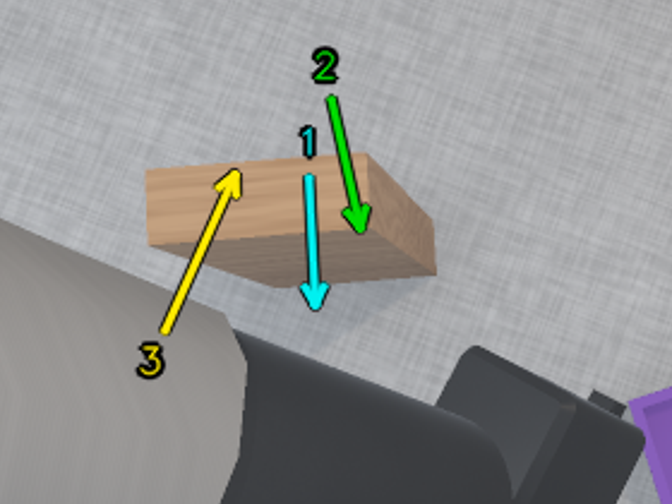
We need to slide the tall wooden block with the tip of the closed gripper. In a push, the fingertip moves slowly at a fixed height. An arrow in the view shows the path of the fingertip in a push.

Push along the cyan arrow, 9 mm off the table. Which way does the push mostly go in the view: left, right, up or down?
down

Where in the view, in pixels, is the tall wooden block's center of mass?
(313, 230)

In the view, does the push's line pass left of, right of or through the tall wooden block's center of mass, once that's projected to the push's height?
Left of it

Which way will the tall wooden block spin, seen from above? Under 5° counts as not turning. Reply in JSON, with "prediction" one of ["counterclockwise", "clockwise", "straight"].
{"prediction": "counterclockwise"}
